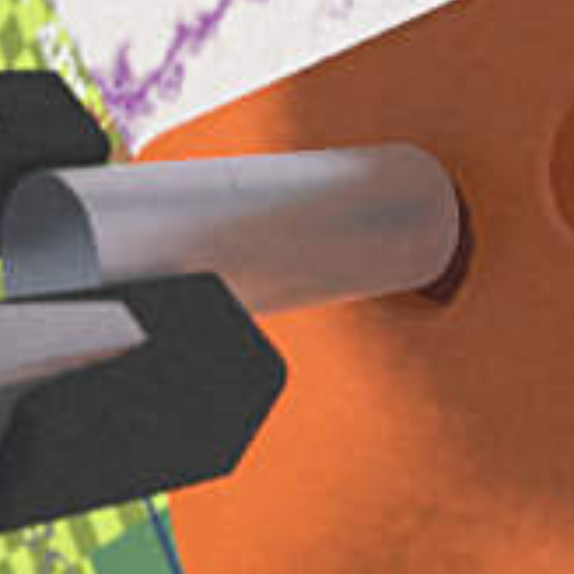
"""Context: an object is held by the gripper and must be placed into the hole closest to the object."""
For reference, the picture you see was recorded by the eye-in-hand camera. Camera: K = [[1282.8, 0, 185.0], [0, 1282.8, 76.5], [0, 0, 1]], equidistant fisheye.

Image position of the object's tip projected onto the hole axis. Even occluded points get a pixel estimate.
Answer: [378, 241]
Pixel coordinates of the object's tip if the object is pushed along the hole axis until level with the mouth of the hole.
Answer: [431, 212]
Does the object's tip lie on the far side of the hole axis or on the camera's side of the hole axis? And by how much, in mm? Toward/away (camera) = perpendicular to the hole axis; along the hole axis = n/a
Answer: 3 mm to the camera's side
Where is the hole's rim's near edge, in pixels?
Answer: [465, 228]
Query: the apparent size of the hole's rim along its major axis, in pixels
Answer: 151
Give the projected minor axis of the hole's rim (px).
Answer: 113
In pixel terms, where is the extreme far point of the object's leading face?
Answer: [351, 224]
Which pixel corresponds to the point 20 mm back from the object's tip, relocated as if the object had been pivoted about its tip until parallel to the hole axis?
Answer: [239, 238]
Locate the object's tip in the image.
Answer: [402, 216]
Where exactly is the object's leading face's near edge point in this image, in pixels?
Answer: [458, 207]
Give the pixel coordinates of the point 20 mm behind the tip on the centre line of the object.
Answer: [239, 238]
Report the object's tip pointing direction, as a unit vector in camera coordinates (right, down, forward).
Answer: [0.77, -0.02, 0.63]
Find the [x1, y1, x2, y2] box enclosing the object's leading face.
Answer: [350, 144, 458, 288]
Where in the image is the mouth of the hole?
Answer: [407, 236]
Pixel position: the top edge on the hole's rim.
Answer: [396, 162]
